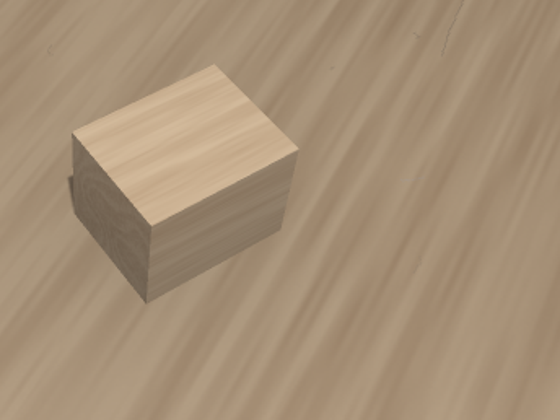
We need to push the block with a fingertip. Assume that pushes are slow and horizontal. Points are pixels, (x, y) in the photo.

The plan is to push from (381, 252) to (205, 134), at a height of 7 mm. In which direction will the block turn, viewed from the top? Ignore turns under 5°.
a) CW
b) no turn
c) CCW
c
